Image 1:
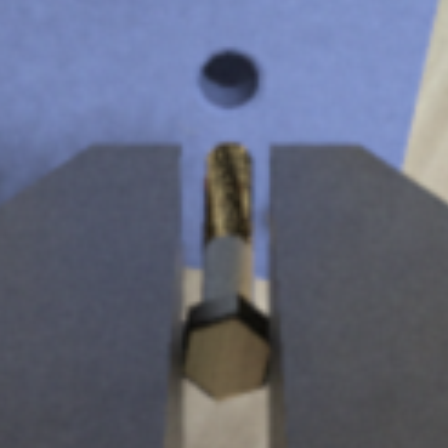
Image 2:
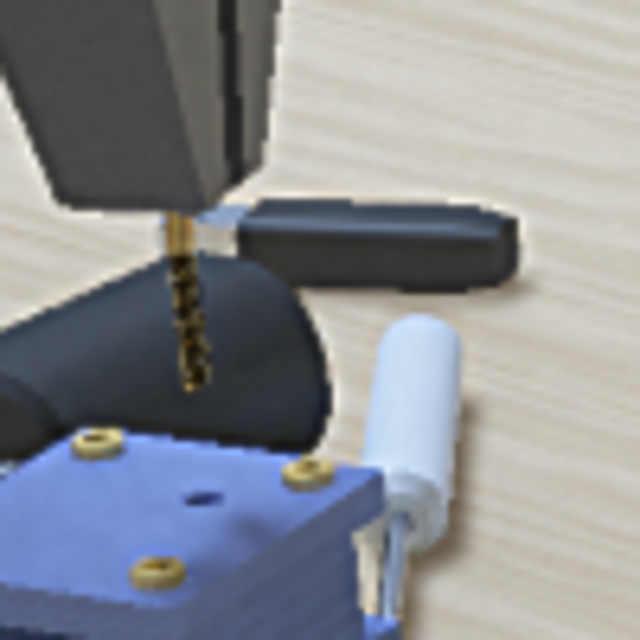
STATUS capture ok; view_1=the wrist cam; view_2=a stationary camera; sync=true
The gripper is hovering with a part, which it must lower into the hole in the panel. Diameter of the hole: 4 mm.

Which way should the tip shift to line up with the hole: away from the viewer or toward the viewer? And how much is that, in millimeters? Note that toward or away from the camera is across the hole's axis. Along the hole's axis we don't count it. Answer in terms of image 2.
0 mm
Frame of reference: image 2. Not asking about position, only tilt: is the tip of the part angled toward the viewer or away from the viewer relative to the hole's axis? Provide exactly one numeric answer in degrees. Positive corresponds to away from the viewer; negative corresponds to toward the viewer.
+1
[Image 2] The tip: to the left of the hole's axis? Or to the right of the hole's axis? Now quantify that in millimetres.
right, 1 mm
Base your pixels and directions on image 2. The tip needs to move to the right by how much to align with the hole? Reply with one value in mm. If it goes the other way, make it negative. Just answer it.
-1
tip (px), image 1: [229, 162]
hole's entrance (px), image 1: [228, 82]
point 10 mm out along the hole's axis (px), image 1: [229, 136]
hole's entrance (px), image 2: [204, 497]
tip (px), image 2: [196, 381]
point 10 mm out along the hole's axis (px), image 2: [193, 406]
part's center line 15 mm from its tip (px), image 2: [181, 243]
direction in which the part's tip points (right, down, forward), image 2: [0.02, 0.92, 0.38]
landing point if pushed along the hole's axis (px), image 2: [210, 497]
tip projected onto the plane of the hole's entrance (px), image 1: [229, 91]
